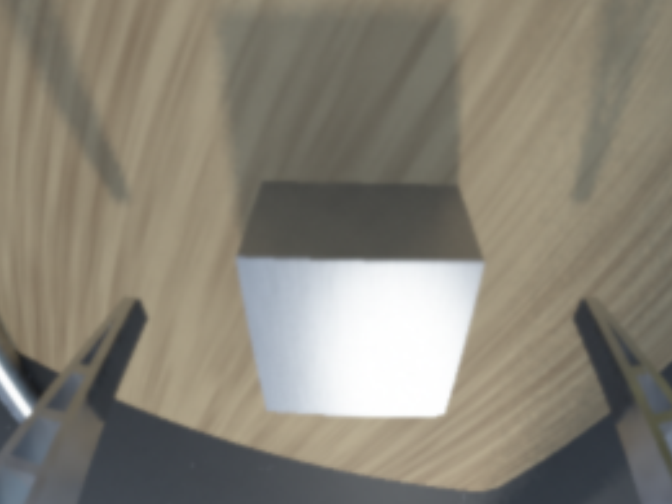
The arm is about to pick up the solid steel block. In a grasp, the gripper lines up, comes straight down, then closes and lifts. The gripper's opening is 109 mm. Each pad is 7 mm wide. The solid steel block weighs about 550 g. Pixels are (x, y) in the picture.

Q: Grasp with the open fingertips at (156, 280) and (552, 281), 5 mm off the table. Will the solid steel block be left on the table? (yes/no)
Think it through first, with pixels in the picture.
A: Way in: clear.
The fingers overlap it by 23 mm from their tips.
Width at the pads: 46 mm
Once gripped, the pads press on it head-on.
Weight: about 550 g
Center of mass: (357, 308), 2 mm horizontally from the middle of where it's gripped
The pads can hold that.
Answer: no
